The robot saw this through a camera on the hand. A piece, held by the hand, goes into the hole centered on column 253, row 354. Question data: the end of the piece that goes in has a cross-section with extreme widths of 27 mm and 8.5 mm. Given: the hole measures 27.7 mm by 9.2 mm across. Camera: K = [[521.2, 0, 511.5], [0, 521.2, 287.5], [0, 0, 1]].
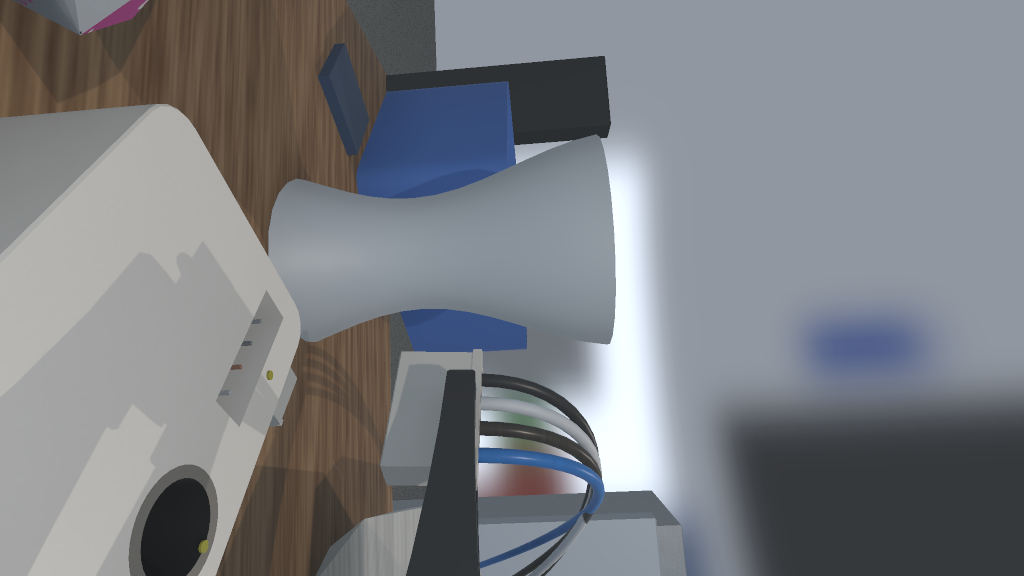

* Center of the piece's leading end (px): (393, 414)
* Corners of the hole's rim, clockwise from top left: (266, 289), (283, 317), (239, 427), (215, 401)
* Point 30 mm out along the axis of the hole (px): (398, 346)
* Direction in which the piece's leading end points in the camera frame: [-1.00, -0.01, -0.02]
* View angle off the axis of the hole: 60°
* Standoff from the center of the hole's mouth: 2.62 cm
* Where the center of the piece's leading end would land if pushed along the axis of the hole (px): (273, 420)
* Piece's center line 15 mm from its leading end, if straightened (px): (463, 411)
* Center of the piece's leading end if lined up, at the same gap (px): (380, 347)
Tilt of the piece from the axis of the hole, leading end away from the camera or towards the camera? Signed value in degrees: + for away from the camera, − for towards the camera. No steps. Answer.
-5
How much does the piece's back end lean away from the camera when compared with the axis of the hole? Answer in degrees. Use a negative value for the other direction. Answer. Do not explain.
5
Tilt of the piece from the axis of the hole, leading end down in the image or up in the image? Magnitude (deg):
Up, 4°
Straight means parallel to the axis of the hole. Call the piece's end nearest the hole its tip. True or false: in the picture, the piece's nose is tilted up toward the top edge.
True
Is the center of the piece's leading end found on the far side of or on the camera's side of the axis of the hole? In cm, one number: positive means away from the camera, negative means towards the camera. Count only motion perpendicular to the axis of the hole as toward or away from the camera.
0.85
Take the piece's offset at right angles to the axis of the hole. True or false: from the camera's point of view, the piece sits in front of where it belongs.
False
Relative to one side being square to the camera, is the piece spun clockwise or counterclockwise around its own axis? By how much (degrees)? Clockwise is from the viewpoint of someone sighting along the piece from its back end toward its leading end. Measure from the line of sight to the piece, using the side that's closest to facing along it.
Clockwise, 31°
